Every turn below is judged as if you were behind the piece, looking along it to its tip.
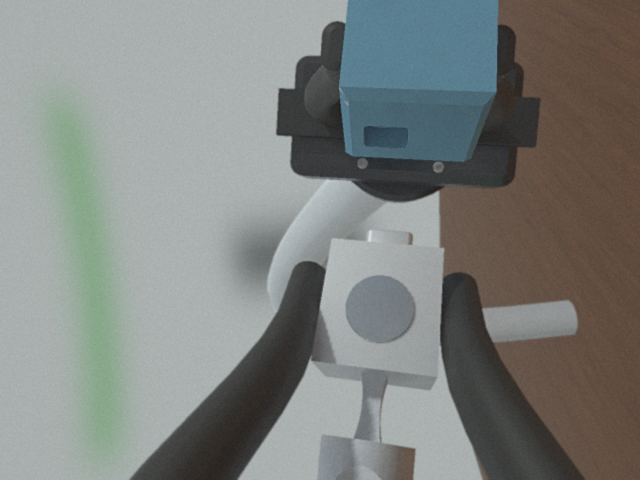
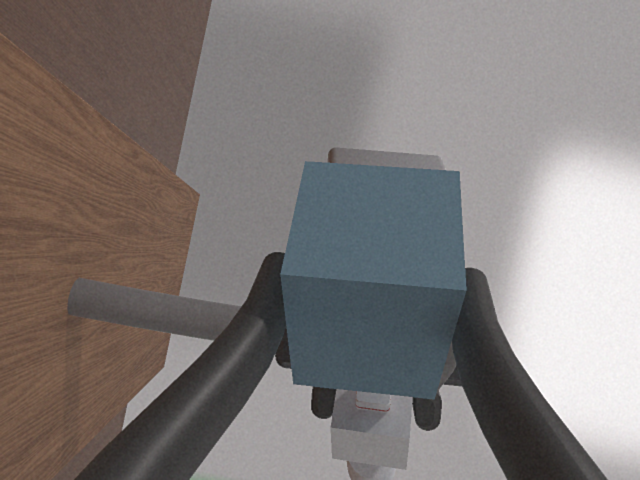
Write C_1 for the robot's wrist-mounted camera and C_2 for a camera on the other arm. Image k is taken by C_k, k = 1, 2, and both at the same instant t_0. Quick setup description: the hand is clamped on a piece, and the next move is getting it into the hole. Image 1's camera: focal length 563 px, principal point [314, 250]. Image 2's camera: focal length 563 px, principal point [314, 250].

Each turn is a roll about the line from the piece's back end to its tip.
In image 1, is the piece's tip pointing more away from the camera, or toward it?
away
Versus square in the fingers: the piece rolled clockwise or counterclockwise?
counterclockwise
